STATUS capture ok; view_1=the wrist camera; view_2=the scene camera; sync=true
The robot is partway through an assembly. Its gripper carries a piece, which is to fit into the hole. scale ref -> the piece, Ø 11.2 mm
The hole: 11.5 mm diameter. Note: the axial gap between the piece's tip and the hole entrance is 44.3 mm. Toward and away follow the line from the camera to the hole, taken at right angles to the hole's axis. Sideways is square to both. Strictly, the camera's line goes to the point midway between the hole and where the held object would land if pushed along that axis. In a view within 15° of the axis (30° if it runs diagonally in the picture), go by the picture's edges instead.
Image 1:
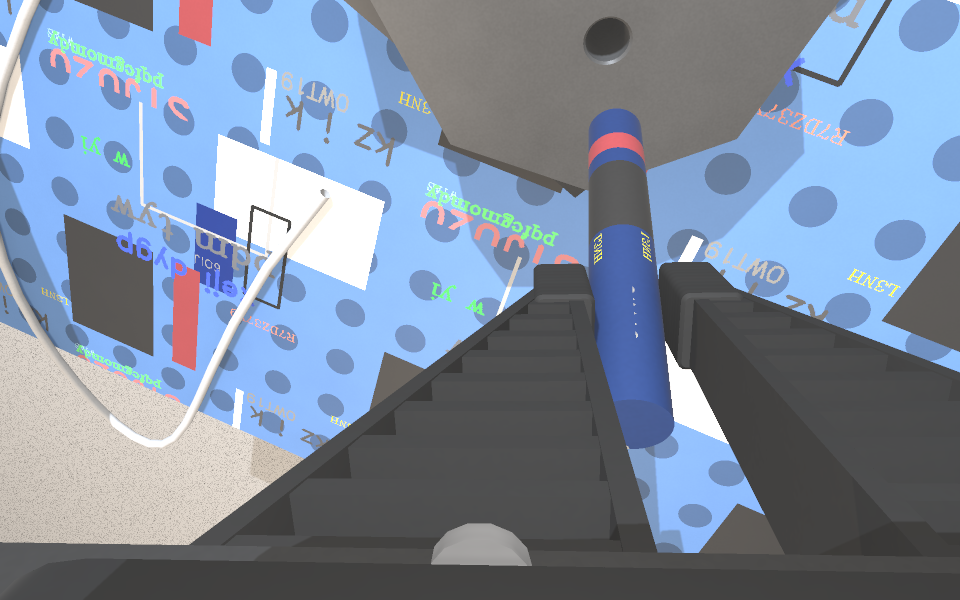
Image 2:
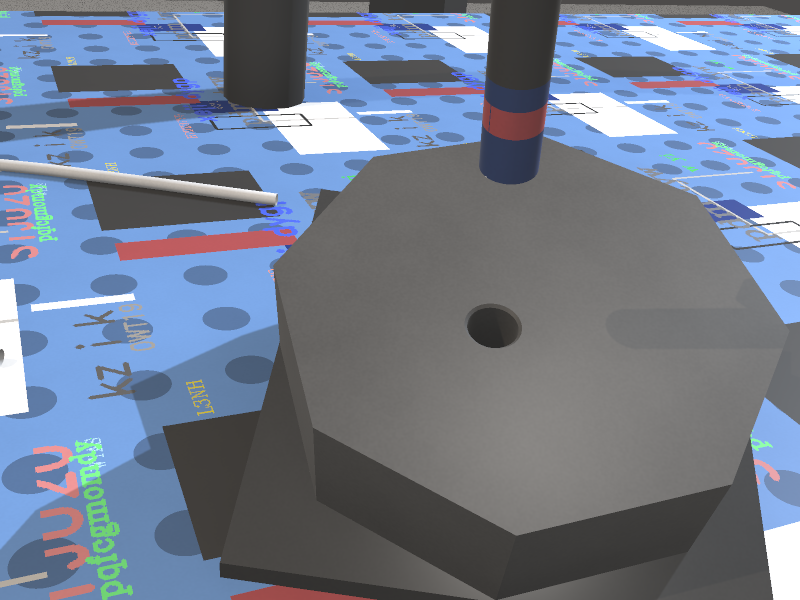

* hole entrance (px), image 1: [607, 41]
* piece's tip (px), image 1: [614, 132]
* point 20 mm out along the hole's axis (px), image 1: [617, 77]
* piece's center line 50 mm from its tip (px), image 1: [623, 292]
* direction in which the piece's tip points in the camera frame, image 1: [0.11, -0.70, 0.71]
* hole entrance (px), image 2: [493, 325]
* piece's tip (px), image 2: [508, 166]
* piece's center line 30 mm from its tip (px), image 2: [524, 17]
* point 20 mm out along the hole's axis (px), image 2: [505, 264]
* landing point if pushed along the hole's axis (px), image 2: [481, 316]
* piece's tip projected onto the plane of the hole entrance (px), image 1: [594, 43]
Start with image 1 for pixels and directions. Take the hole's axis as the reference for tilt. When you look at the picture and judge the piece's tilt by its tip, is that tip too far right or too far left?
The tip is too far right.
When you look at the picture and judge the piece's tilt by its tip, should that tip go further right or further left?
The tip should go further left.
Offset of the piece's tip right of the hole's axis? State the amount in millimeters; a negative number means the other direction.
-3.5
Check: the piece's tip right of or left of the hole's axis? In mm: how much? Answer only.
left, 3.5 mm
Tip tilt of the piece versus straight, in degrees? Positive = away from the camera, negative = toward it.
+2°
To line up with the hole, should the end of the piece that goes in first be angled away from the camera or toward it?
toward
